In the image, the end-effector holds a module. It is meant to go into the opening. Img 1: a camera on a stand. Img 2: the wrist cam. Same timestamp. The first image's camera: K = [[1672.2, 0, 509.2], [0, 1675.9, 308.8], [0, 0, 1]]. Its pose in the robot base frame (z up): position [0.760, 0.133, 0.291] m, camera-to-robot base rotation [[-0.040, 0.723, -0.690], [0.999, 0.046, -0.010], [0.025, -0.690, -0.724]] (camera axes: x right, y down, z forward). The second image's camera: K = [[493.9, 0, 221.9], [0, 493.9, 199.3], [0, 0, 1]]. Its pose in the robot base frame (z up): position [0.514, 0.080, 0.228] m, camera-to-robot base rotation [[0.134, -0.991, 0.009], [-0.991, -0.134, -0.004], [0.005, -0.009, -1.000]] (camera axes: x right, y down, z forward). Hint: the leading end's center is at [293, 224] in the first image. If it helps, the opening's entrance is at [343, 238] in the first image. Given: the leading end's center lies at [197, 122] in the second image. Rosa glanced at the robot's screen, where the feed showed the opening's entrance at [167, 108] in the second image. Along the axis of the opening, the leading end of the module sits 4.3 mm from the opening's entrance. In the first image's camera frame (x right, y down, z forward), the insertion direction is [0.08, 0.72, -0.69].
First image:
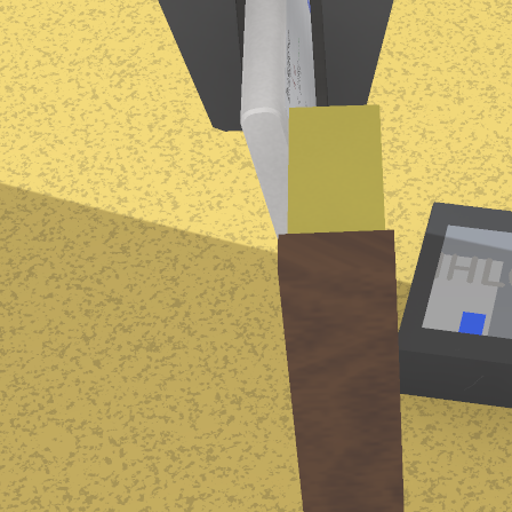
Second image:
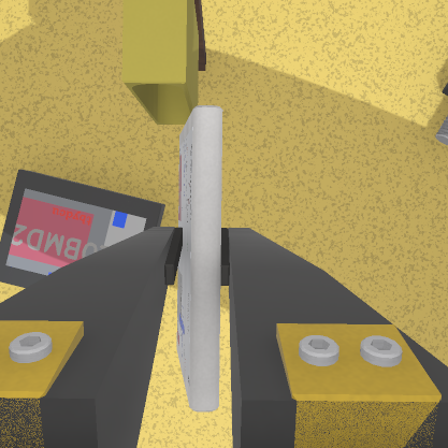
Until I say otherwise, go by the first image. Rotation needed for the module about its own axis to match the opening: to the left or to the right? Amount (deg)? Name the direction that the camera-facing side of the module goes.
9° right
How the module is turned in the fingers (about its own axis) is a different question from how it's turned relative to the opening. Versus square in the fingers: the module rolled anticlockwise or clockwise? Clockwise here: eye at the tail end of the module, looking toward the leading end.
clockwise
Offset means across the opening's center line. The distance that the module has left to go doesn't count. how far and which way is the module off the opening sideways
9 mm left
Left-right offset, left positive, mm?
9 mm
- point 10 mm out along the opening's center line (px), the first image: [342, 201]
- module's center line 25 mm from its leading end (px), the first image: [294, 136]
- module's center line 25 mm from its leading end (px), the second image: [196, 205]
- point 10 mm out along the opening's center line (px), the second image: [167, 141]
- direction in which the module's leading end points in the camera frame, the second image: [0.01, -1.00, 0.01]
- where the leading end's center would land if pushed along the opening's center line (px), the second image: [197, 108]
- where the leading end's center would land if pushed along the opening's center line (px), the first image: [293, 240]
